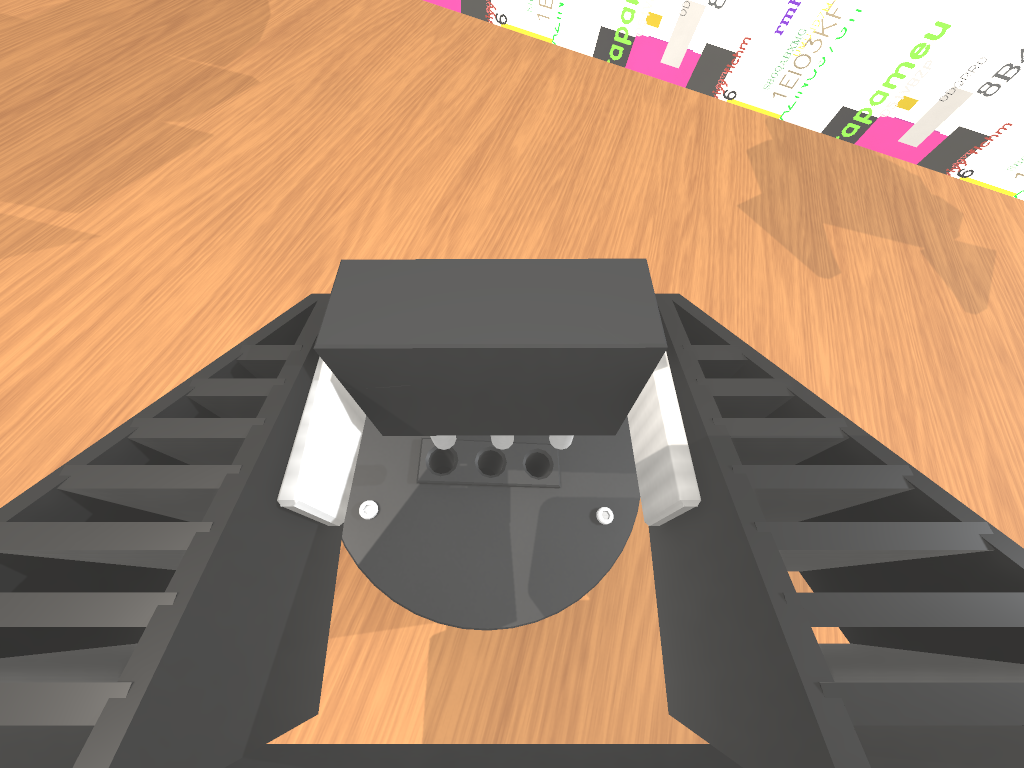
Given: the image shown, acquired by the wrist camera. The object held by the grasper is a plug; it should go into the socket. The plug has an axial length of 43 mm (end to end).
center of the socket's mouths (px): [490, 461]
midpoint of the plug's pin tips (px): [502, 438]
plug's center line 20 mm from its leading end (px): [499, 394]
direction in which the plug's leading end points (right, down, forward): [0.00, 0.50, 0.86]
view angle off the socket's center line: 16°
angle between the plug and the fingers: 90°
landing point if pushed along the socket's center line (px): [493, 462]
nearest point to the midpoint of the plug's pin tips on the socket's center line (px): [499, 437]
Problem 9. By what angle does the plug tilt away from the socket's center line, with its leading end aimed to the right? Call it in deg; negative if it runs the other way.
9
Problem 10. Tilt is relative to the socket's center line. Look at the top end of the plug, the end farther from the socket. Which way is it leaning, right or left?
Left
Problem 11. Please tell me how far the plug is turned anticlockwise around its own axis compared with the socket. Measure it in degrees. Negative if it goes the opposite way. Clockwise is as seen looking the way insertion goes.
0
